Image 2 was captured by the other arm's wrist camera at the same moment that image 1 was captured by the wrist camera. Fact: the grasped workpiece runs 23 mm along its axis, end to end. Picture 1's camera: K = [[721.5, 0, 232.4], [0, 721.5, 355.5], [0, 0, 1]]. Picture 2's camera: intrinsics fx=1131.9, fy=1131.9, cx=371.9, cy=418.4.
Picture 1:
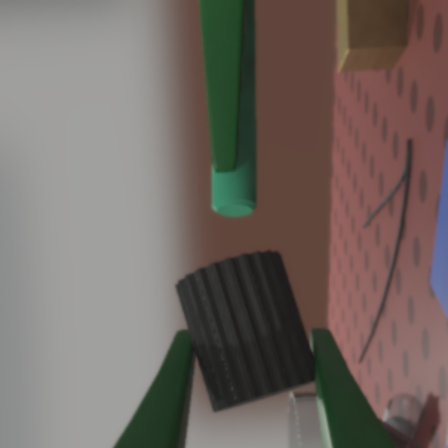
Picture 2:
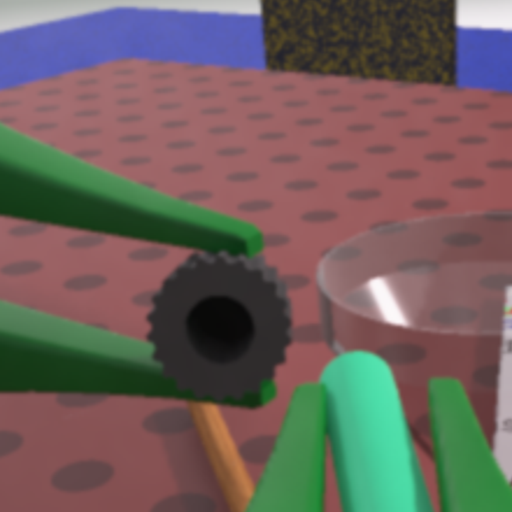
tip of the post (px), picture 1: (234, 210)
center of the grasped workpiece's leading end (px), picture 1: (227, 271)
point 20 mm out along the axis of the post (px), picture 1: (234, 309)
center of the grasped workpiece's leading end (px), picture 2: (219, 330)
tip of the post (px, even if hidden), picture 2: (355, 381)
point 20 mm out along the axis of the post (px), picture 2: (338, 313)
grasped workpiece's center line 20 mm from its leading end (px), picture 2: (226, 310)
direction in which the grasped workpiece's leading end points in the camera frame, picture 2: [0.08, 0.22, -0.97]
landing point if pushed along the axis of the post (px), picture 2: (221, 388)
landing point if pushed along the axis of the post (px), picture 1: (227, 180)
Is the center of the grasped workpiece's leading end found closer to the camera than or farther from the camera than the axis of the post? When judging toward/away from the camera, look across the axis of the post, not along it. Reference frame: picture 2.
closer
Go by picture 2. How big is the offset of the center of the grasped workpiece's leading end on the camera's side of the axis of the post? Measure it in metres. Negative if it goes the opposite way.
0.0015
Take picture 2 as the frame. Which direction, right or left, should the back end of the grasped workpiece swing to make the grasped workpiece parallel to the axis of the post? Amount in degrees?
left, 1.2°
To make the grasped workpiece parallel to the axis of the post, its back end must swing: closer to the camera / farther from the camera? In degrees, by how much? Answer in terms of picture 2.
closer, 16.9°
